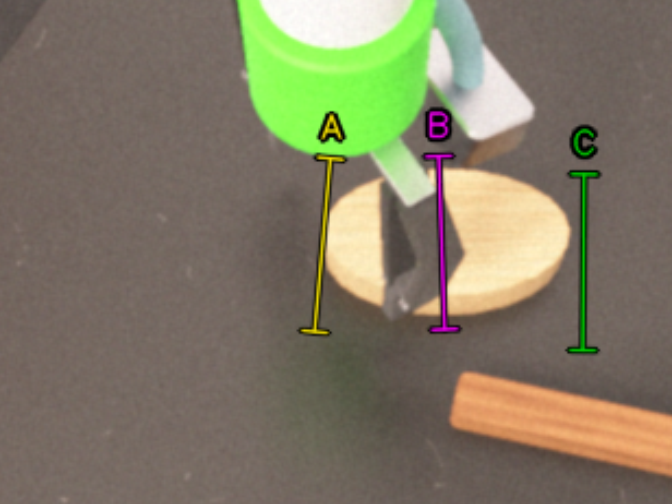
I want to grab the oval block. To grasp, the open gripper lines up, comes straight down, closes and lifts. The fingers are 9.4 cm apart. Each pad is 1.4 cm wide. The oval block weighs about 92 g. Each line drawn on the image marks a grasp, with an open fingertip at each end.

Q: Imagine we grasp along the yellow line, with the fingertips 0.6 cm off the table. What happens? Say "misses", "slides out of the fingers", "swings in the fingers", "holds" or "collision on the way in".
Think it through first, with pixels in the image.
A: Open fingertips: (314, 331) and (330, 158)
Way in: clear.
The fingers overlap it by 1.9 cm from their tips.
They meet a corner or a slope.
That's too steep for friction to hold.
Answer: slides out of the fingers
